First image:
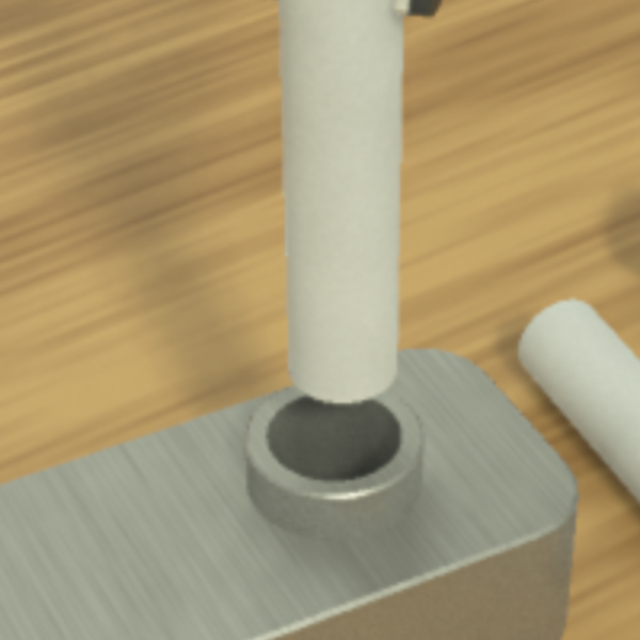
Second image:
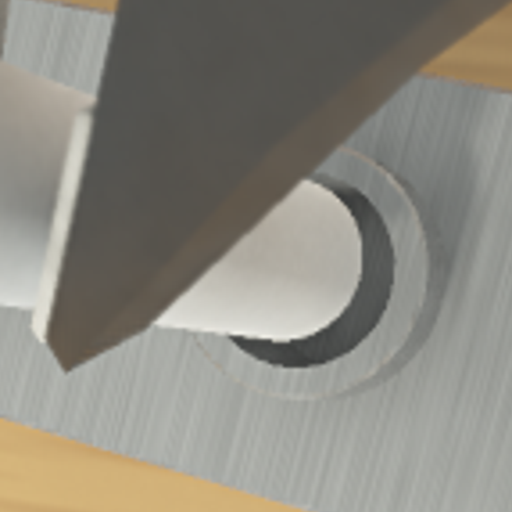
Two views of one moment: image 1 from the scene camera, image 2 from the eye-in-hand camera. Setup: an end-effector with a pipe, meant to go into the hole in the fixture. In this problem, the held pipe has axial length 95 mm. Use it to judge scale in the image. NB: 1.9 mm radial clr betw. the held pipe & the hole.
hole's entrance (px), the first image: [334, 435]
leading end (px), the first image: [342, 367]
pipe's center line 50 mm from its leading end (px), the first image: [341, 22]
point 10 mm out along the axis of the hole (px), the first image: [333, 376]
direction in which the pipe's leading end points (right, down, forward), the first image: [0.01, 0.72, 0.70]
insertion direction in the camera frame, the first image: [0.01, 0.72, 0.70]
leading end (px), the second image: [282, 259]
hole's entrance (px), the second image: [297, 269]
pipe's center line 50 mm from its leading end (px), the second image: [54, 201]
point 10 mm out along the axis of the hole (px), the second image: [264, 261]
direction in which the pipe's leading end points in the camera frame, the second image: [0.45, 0.01, 0.89]
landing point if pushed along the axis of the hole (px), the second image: [316, 267]
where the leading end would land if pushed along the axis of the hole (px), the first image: [343, 428]

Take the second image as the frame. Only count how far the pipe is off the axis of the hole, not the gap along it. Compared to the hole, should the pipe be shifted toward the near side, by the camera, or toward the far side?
Toward the far side, 2 mm.

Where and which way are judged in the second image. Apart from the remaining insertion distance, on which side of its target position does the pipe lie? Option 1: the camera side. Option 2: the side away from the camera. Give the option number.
1

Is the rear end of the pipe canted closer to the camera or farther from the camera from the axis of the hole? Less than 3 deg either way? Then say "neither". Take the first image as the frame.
neither
